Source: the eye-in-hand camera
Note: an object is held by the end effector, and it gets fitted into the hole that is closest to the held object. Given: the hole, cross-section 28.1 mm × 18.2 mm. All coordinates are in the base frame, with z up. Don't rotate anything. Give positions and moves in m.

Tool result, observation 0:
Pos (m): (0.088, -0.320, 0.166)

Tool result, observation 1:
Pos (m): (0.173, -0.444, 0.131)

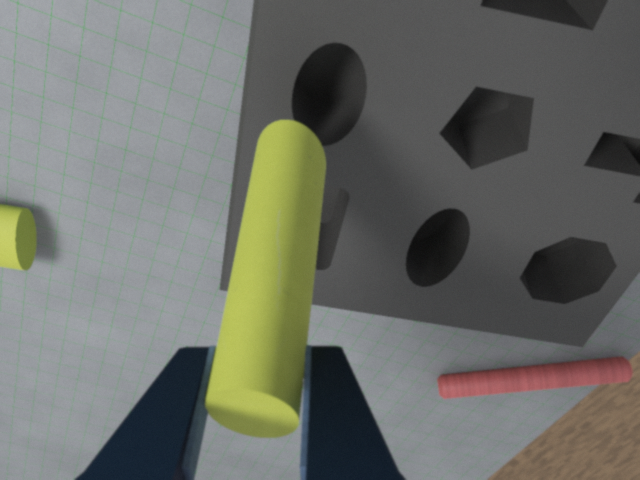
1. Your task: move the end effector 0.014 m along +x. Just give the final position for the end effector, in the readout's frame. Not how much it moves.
(0.187, -0.444, 0.131)
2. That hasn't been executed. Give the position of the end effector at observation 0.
(0.088, -0.320, 0.166)
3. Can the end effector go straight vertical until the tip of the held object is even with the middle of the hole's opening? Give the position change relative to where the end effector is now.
(0.000, 0.000, -0.018)
